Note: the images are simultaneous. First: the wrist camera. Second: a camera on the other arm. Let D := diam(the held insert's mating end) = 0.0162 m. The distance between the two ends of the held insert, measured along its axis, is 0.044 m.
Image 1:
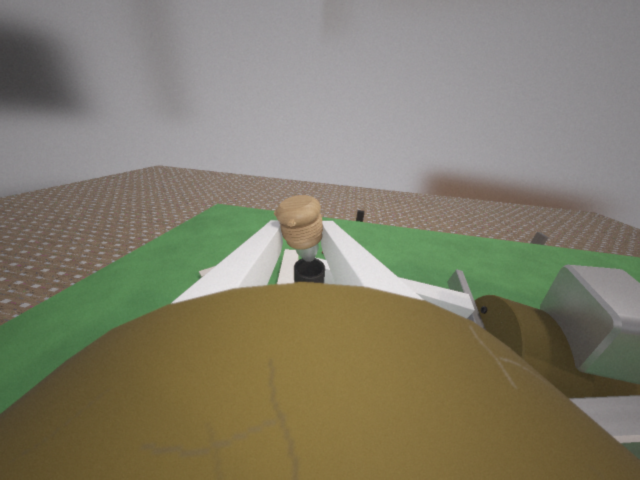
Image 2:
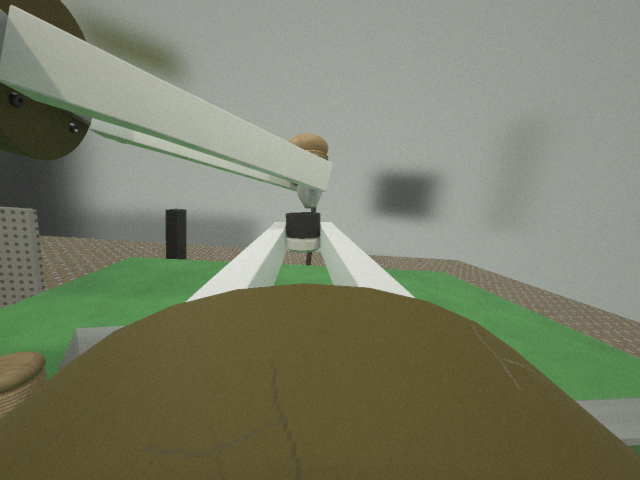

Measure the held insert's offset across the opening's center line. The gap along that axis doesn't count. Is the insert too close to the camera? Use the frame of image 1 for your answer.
No.
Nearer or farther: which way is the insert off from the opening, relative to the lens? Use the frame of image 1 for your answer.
Farther
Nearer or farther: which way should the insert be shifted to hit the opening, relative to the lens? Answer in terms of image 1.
Nearer
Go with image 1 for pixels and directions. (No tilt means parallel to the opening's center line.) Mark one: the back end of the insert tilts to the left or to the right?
left
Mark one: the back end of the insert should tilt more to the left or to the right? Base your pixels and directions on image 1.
right
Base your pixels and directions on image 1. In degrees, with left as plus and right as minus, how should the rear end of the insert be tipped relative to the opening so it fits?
-12°
